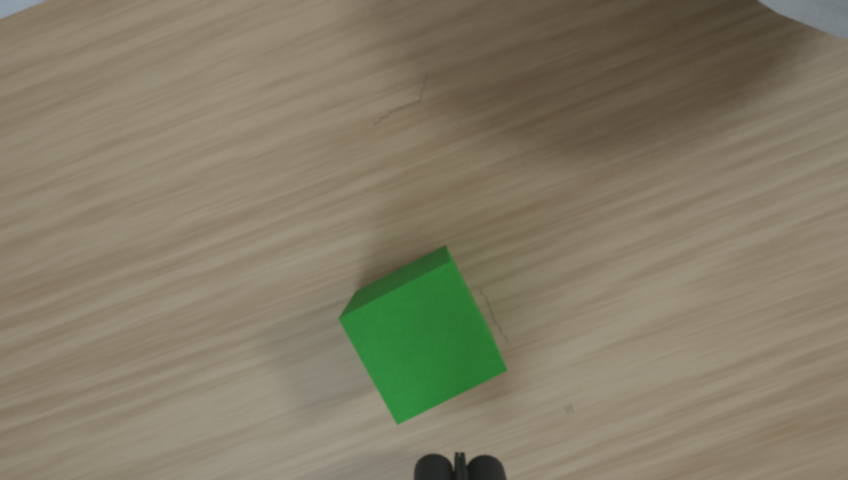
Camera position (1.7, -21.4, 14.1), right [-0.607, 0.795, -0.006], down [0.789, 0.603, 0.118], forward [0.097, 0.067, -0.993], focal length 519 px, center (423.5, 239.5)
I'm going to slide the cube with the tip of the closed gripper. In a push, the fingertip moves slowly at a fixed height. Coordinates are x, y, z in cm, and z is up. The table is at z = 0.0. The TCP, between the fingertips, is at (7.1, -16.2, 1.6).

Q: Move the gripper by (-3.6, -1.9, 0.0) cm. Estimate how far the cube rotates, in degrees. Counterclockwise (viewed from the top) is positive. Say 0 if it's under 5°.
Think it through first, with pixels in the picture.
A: The push goes from (458, 471) to (486, 319).
In the picture, it goes mostly up.
The center of mass is at (423, 326).
The push's line passes right of the center of mass.
Pushing up, right of the center of mass, turns it counterclockwise.
Answer: 30
